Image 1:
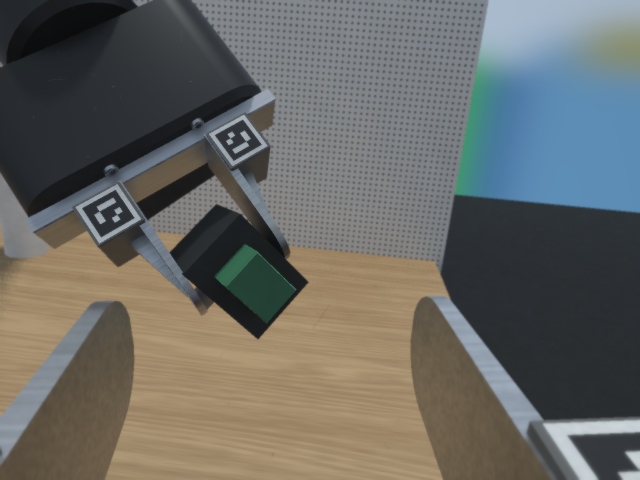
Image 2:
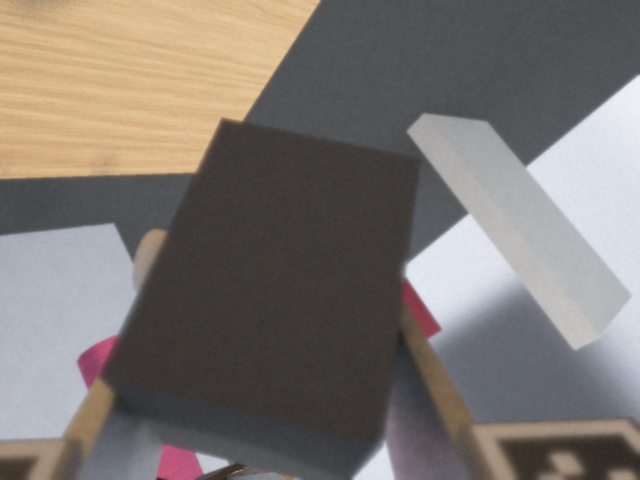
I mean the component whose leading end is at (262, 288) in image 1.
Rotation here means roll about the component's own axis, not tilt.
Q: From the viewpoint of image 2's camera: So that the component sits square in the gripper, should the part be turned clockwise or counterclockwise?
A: counterclockwise
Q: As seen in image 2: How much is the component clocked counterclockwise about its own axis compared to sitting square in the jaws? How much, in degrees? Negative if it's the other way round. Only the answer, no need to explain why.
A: -15.2
